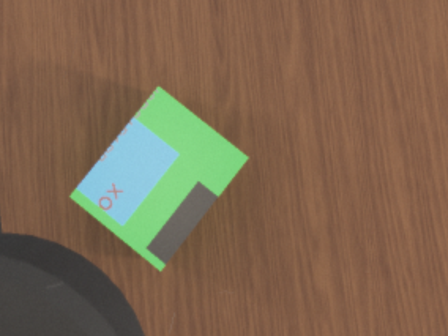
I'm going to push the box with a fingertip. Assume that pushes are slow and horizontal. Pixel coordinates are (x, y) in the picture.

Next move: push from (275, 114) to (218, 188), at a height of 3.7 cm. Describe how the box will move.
It slides, and turns clockwise by about 20° (seen from above).
